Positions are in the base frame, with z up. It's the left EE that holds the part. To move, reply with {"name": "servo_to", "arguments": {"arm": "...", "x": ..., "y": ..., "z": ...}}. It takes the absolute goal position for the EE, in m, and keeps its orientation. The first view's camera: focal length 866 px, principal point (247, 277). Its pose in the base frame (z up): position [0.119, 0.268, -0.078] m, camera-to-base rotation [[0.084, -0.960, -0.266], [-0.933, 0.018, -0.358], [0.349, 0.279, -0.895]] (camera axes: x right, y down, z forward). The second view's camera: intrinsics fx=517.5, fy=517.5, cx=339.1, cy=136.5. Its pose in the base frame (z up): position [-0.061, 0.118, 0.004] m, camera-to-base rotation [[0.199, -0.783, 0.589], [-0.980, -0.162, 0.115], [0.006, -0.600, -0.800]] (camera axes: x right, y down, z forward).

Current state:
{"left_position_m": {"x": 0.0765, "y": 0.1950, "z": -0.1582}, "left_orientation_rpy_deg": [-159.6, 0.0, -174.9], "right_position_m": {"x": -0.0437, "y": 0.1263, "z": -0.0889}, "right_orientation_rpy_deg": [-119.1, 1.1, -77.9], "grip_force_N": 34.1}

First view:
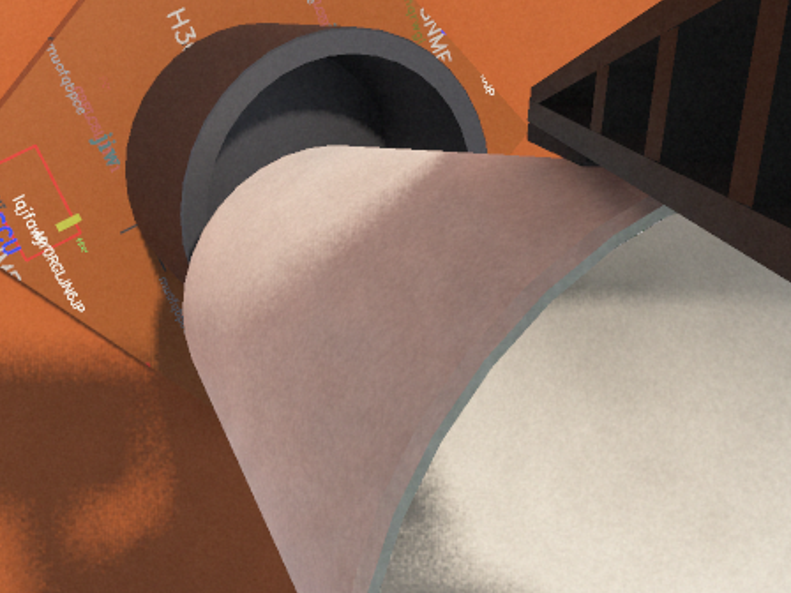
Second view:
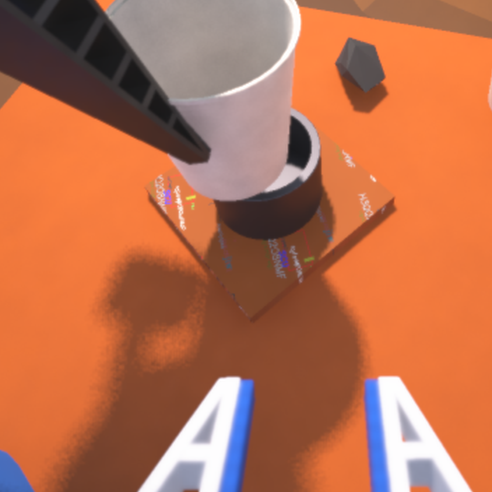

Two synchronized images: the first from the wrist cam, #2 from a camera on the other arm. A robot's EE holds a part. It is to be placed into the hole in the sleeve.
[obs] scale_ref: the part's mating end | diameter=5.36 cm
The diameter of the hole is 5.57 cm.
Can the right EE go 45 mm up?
{"name": "servo_to", "arguments": {"arm": "right", "x": -0.0437, "y": 0.1263, "z": -0.0439}}
